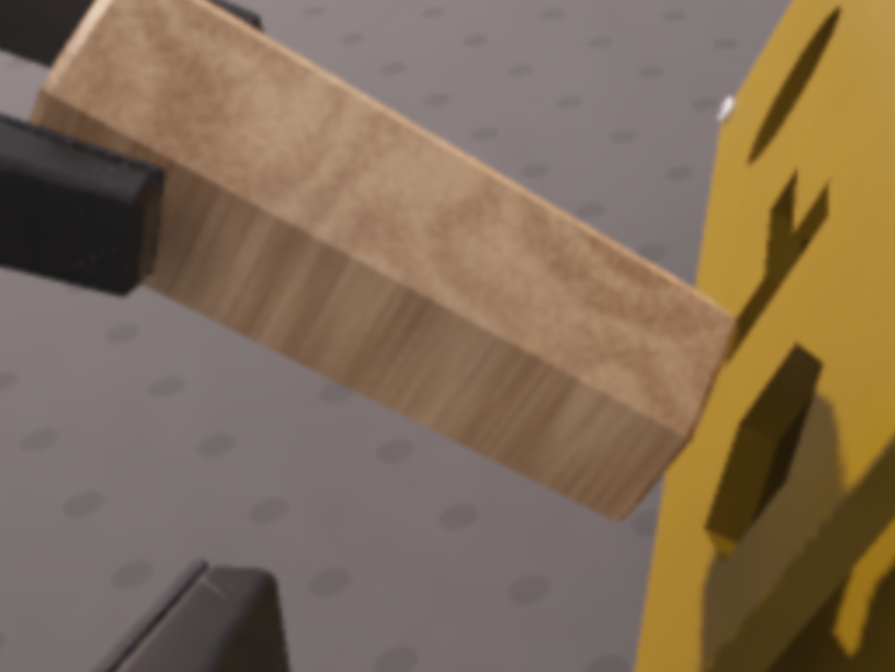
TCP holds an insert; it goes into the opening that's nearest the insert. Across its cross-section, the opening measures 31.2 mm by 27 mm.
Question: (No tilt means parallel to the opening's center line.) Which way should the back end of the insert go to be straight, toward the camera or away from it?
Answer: Away from the camera, by 2°.

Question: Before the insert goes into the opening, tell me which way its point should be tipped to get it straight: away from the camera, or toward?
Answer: Toward

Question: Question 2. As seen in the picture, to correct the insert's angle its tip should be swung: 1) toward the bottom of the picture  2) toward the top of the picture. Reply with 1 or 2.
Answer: 2

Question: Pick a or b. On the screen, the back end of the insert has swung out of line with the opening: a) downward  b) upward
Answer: b

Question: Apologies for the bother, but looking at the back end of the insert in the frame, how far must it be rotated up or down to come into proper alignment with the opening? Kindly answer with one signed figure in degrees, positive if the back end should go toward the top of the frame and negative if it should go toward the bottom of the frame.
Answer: -4°

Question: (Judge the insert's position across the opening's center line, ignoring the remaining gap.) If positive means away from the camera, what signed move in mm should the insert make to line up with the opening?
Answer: +4.0 mm
